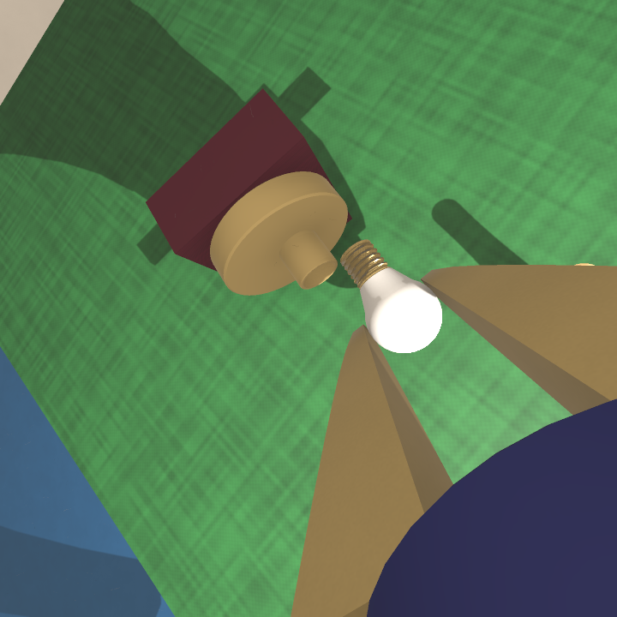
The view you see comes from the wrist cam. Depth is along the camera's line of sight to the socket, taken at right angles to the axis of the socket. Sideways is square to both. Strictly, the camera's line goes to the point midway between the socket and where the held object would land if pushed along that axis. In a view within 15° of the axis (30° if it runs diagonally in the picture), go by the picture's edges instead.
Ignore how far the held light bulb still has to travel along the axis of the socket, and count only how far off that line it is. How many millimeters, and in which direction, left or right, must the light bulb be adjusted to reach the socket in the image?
19 mm, left

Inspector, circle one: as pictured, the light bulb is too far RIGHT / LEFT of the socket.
Right

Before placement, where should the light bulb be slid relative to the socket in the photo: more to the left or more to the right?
It should be slid more to the left.

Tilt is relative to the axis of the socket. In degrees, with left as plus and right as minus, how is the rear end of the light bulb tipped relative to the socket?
+2°

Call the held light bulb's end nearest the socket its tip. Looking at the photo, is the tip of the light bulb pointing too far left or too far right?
It's pointing too far right.
